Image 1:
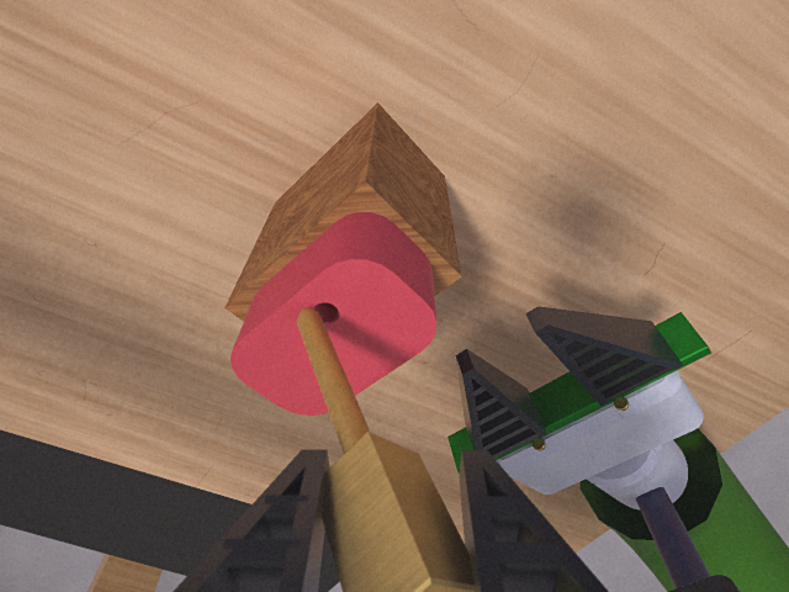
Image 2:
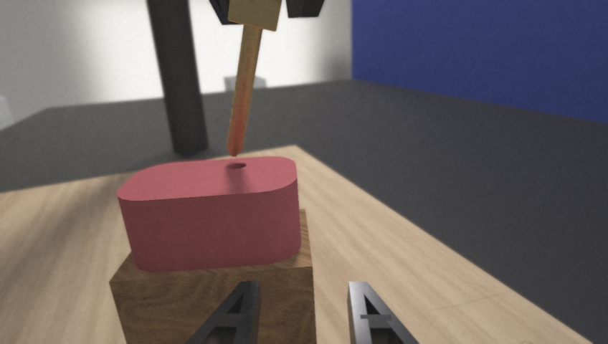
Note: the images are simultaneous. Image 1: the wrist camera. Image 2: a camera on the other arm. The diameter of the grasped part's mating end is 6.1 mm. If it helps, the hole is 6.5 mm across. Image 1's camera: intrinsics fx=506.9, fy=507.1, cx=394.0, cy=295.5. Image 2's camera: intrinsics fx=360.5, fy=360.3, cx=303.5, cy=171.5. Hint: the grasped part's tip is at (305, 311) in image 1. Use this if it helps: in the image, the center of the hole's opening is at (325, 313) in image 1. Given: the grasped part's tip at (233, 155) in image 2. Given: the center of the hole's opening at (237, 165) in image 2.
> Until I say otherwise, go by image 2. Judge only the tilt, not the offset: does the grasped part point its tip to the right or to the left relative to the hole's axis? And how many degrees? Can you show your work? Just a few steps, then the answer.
Tip at (233, 155)
50 mm back along its center line: (254, 18)
If it were straight, that would be at (215, 11)
The difference has a component of 36.5 px to the right
At about 3.19 px/mm, that's 36.5 / 3.19 = 11.4 mm
Its back end leans asin(11.4 / 50) = 13° that way, so its tip points to the left
So: 13° left
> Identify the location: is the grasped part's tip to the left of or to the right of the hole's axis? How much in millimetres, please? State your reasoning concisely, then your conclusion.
Tip at (233, 155), hole at (237, 165)
Gap along the axis ≈ 2.6 mm
Pushed straight in, it lands at (234, 161)
Its miss has a component of 2.3 px to the left
Scale that way ≈ 2.71 px/mm
Offset = 2.3 / 2.71 = 0.8 mm
So: 0.8 mm left
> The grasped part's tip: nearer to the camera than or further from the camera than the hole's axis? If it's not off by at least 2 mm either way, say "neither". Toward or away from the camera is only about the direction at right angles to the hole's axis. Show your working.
Image 2: tip at (233, 155), hole at (237, 165)
Image 1: tip at (305, 311), hole at (325, 313)
Let g be the gap along the axis, d the offset away from image 2's camera, and s the offset to the right in image 2
s ≈ -0.8 mm
In image 2 it looks 4.1 mm out along the axis: 0.95 g + 0.31 d = 4.1
In image 1 it looks -5.1 mm across the axis (right is positive): -0.91 d + 0.41 s = -5.1
Solving: g = 2.6 mm, d = 5.2 mm
So: further
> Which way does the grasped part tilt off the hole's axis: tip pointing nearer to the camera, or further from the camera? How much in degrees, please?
17° further
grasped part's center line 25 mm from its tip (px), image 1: (331, 377)
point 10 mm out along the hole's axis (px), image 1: (320, 338)
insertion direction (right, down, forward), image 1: [0.02, -0.58, 0.81]
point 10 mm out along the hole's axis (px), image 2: (233, 139)
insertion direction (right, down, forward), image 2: [0.05, 0.94, 0.34]
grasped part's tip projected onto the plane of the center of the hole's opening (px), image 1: (307, 305)
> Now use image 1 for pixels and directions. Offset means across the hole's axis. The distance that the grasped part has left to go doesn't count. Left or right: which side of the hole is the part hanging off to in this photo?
left
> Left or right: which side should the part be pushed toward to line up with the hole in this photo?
right
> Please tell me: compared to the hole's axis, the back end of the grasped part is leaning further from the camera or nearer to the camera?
nearer
